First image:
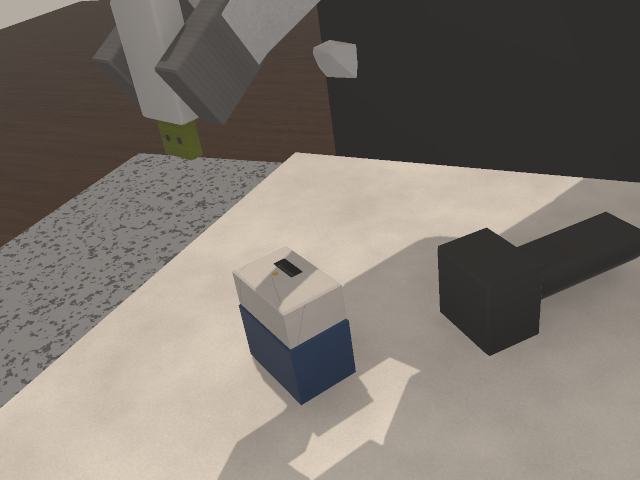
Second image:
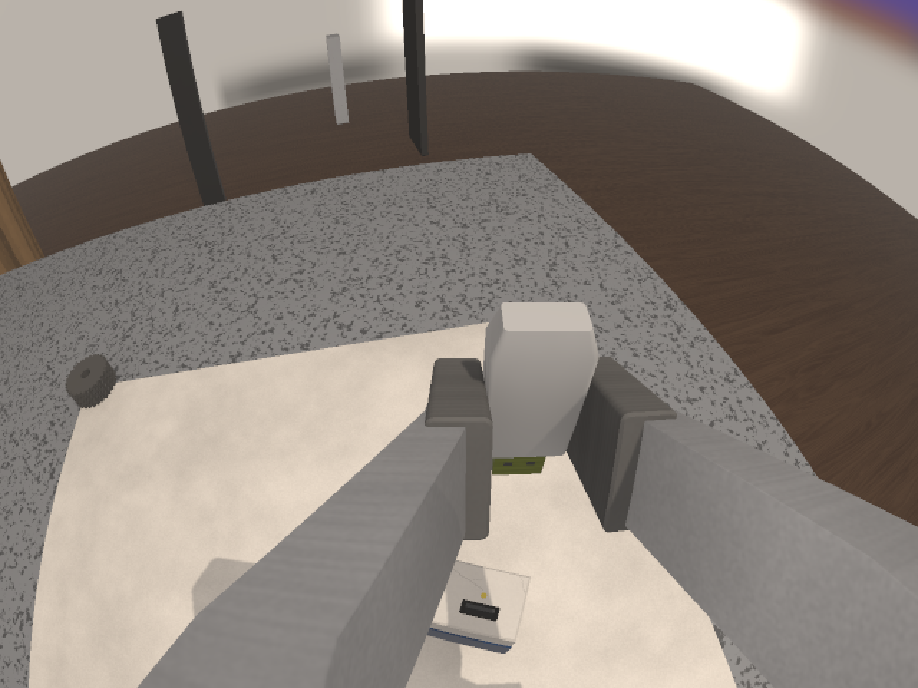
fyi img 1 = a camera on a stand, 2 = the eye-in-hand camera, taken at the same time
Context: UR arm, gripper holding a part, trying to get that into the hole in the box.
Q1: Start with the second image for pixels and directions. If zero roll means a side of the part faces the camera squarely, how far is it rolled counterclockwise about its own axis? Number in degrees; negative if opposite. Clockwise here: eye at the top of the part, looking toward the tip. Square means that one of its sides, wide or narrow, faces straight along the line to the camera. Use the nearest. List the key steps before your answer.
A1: Across its tip, its midline runs from (491, 467) to (540, 466)
Square to the camera, that would run from (492, 461) to (539, 471)
So it's rolled about 16° counterclockwise
Final answer: 16

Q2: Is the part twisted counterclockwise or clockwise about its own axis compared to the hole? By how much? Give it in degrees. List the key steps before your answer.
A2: Across its tip, its midline runs from (491, 467) to (540, 466)
Matched to the hole, that would run from (491, 461) to (539, 471)
So it's rolled about 15° counterclockwise
Final answer: 15° counterclockwise

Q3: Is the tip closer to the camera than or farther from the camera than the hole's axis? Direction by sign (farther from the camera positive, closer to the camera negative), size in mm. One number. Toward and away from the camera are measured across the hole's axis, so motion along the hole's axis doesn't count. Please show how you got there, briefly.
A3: The second image: tip at (515, 466), hole at (479, 610)
The first image: tip at (184, 154), hole at (287, 267)
Let g be the gap along the axis, d the offset away from the second image's camera, and s the offset to the right in the second image
s ≈ -0.2 mm
In the second image it looks 35.7 mm out along the axis: 0.19 g + 0.98 d = 35.7
In the first image it looks 38.3 mm out along the axis: 0.84 g - 0.24 d + 0.49 s = 38.3
Solving: g = 53.2 mm, d = 26.1 mm
Final answer: 26.1
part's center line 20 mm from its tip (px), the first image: (166, 88)
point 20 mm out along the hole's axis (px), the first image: (278, 219)
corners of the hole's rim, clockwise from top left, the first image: (272, 263), (284, 258), (303, 271), (291, 277)
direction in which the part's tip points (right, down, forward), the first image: [0.13, 0.84, 0.52]
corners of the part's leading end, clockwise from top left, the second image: (490, 459), (539, 458), (541, 474), (491, 475)
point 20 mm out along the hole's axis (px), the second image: (483, 598)
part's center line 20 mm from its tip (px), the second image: (526, 420)
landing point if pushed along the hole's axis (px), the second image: (498, 539)
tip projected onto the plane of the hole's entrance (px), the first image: (223, 299)

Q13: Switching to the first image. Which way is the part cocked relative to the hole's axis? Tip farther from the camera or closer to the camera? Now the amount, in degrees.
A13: 0°
